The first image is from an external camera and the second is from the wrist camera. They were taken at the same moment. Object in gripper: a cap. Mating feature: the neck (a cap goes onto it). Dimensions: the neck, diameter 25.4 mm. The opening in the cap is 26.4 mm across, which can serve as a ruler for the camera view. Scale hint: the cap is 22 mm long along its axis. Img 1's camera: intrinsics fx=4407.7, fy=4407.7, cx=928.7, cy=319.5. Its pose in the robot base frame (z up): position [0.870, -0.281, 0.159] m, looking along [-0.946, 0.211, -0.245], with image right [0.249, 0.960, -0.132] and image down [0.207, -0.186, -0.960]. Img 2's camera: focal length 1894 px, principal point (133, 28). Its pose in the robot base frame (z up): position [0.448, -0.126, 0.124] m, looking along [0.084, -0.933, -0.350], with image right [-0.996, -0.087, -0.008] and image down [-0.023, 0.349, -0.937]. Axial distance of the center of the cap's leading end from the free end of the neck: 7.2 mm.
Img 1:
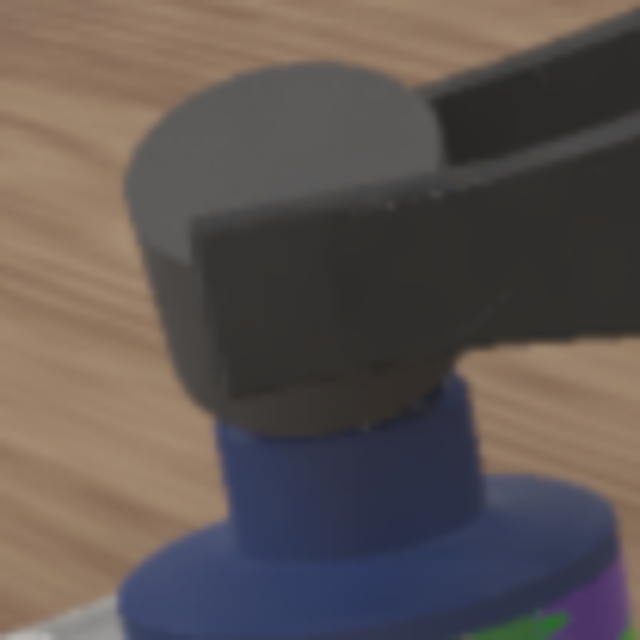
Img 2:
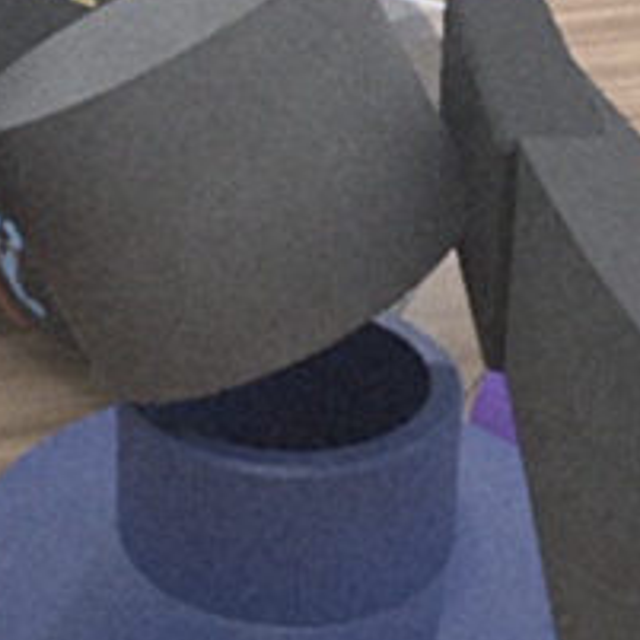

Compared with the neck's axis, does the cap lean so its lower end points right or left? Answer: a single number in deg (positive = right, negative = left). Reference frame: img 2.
28
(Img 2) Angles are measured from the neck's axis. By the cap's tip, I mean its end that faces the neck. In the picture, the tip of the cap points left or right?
right
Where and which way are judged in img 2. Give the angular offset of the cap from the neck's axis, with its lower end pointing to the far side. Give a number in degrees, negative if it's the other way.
-6
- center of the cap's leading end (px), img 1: (324, 330)
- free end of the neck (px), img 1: (340, 400)
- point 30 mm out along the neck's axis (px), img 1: (289, 102)
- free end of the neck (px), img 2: (288, 372)
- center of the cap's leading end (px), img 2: (286, 281)
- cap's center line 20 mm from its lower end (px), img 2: (157, 41)
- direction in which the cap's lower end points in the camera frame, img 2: [0.47, 0.87, 0.18]
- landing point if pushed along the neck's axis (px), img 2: (284, 369)
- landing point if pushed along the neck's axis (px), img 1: (337, 401)
